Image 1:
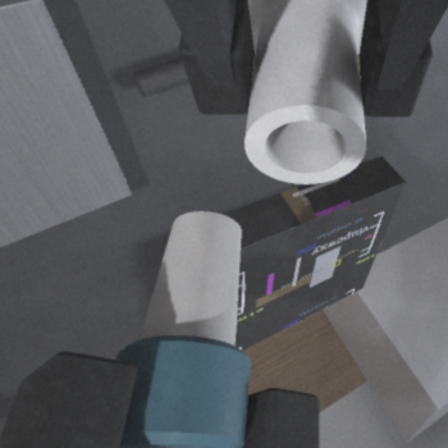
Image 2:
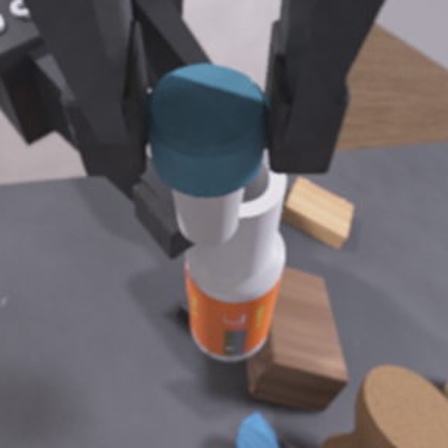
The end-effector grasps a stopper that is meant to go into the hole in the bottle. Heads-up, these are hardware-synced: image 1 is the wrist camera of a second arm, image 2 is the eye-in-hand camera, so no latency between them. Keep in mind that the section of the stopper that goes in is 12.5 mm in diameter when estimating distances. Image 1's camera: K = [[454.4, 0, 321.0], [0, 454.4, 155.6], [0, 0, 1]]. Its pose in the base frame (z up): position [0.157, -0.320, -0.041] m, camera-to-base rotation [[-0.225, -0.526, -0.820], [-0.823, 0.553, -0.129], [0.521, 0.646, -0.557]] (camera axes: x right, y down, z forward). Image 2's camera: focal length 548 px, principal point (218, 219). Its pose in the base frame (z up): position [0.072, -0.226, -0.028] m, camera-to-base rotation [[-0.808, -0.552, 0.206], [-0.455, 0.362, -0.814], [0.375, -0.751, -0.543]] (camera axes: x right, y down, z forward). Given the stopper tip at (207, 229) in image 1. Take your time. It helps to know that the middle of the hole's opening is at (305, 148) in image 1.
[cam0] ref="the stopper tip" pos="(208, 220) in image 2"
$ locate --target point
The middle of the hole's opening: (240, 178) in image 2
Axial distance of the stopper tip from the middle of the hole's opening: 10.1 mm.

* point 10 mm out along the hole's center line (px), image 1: (305, 199)
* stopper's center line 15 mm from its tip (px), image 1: (192, 321)
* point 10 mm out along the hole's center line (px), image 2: (242, 149)
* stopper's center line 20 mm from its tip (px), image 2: (207, 152)
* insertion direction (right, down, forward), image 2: [-0.01, 0.52, 0.85]
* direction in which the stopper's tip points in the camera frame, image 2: [-0.01, 0.52, 0.85]
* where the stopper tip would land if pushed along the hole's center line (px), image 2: (208, 246)
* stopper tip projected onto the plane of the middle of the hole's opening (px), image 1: (215, 179)
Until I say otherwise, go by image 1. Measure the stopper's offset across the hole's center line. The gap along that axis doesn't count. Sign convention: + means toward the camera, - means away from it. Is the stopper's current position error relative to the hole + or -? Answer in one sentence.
The error is -.
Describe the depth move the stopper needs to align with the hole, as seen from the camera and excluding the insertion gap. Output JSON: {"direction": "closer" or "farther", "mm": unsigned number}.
{"direction": "closer", "mm": 10.9}
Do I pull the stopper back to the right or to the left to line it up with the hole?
right
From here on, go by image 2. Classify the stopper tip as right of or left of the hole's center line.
left
